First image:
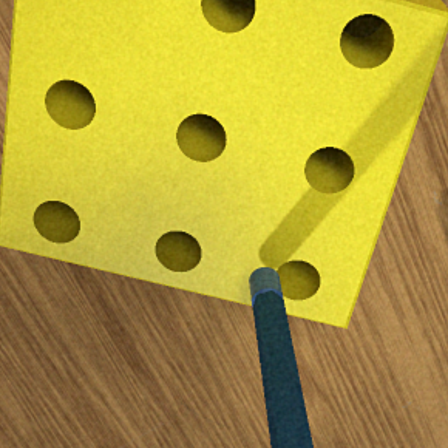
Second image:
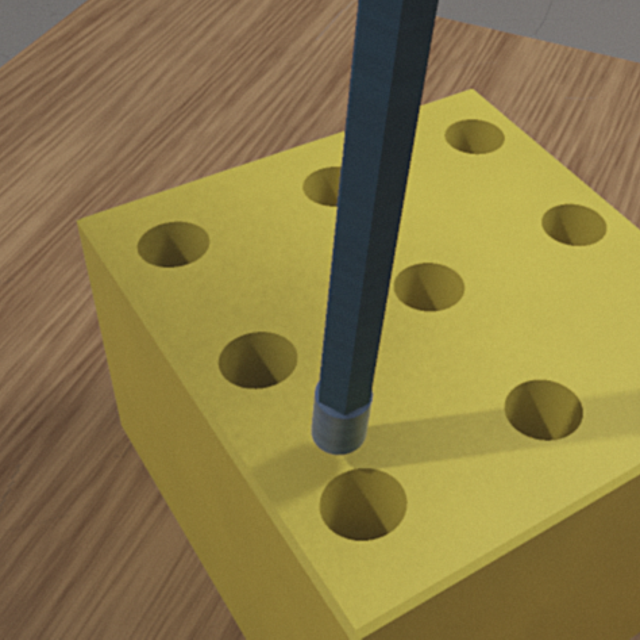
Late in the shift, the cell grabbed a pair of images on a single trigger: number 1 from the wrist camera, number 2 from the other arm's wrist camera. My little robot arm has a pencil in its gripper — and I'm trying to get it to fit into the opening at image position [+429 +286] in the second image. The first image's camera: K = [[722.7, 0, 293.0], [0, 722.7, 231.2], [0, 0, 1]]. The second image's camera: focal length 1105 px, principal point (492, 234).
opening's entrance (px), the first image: (201, 138)
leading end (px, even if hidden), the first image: (263, 278)
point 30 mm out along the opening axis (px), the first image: (181, 177)
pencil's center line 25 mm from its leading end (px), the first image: (272, 328)
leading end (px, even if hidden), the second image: (338, 433)
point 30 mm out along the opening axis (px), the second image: (435, 164)
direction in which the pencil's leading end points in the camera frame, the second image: [-0.17, 0.64, 0.75]
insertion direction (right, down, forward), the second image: [-0.07, 0.76, 0.65]
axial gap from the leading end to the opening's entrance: 6 mm
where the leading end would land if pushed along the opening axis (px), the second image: (339, 456)
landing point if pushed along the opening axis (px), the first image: (265, 268)
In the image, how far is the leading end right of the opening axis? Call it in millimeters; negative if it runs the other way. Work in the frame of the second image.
-16
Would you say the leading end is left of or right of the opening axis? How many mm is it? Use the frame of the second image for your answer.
16 mm left
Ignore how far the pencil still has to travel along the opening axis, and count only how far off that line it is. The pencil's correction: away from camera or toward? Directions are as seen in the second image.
Away from the camera.
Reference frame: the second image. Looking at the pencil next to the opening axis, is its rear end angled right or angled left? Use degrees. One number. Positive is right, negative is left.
5.3
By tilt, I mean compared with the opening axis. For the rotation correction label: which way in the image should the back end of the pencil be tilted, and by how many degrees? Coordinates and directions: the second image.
Left, 5.3°
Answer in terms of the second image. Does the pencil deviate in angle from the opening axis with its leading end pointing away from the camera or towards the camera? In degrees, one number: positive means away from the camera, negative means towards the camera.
8.9
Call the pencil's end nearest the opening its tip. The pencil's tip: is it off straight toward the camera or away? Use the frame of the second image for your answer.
Away, by 8.9°.
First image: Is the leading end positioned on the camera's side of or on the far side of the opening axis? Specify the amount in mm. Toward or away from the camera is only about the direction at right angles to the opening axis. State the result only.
34 mm to the far side
